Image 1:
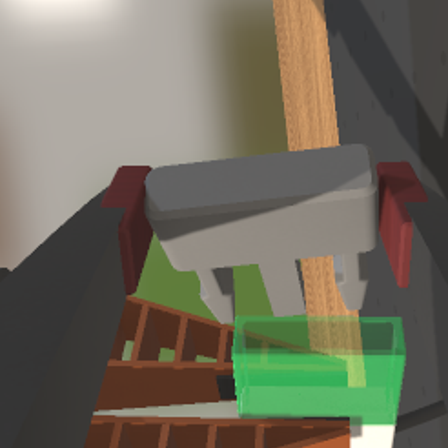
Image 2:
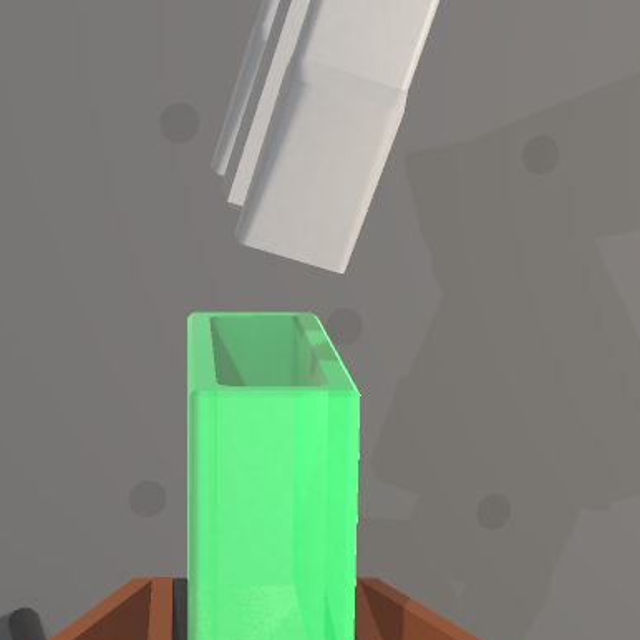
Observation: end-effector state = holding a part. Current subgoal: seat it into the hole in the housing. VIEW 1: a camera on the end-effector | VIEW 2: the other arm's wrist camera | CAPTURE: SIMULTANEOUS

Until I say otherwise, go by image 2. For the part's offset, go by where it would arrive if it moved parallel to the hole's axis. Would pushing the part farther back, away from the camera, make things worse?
No
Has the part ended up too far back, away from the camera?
No
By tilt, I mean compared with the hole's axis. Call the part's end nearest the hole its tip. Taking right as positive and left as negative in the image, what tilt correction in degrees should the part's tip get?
18°
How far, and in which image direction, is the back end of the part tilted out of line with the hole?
18° to the right
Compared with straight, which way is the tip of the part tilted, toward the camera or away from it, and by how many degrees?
Away from the camera, 5°
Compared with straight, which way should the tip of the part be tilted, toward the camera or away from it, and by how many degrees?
Toward the camera, 5°
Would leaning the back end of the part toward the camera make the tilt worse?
Yes
